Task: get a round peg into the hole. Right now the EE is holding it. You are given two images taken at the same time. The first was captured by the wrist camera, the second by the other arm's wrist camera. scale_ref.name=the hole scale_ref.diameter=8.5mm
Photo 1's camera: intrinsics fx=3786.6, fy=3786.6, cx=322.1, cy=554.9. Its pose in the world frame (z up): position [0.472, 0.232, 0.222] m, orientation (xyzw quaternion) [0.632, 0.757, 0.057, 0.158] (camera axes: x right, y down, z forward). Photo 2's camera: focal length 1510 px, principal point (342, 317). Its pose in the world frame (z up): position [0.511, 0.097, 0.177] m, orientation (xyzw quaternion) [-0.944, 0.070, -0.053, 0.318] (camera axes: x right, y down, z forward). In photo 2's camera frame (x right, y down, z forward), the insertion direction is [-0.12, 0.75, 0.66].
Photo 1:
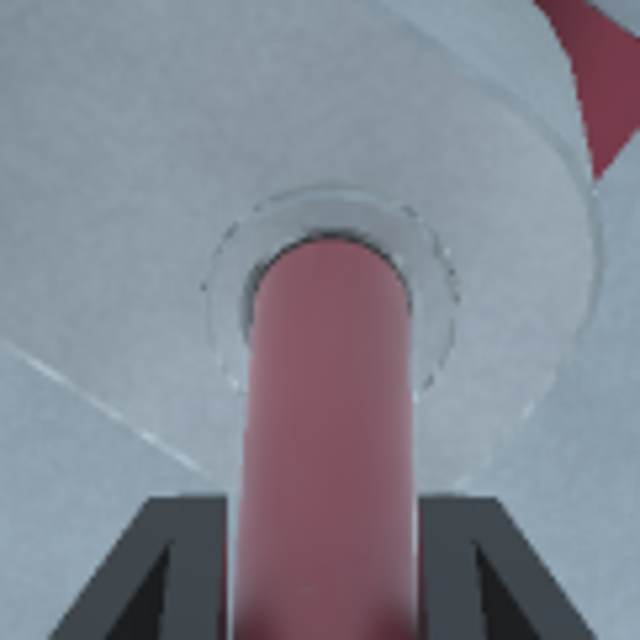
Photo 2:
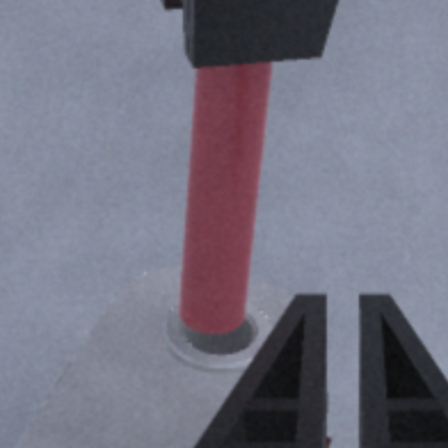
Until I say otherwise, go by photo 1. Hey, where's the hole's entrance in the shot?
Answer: (331, 313)
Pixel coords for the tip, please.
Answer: (331, 313)
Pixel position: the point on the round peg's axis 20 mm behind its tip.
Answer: (328, 462)
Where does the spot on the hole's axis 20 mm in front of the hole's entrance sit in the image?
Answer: (331, 456)
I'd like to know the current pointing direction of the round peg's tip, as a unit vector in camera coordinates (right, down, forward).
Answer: [0.01, -0.41, 0.91]
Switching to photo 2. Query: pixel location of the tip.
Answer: (211, 311)
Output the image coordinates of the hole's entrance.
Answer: (218, 327)
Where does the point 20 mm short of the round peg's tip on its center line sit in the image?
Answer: (224, 178)
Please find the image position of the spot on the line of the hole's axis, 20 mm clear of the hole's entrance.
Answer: (229, 197)
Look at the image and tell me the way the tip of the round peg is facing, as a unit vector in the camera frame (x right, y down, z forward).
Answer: [-0.12, 0.74, 0.66]
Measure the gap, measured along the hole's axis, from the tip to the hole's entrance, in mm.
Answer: 2.8
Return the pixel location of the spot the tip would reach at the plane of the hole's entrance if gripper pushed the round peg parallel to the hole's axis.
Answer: (210, 329)
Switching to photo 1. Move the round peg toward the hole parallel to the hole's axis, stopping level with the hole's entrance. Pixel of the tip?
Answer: (331, 295)
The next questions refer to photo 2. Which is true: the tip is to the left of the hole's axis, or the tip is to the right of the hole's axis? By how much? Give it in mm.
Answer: 1.0 mm left
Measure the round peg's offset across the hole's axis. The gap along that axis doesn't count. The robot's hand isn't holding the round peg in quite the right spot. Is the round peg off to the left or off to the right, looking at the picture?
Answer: It's off to the left.
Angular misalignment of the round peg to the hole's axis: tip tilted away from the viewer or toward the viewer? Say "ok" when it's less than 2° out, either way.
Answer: ok
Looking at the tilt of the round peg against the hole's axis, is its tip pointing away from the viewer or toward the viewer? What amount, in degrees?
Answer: 0°
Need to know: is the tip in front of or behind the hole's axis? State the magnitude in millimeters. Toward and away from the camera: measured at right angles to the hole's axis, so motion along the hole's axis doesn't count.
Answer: 0.3 mm in front
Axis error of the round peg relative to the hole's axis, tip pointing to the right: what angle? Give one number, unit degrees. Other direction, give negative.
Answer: -1
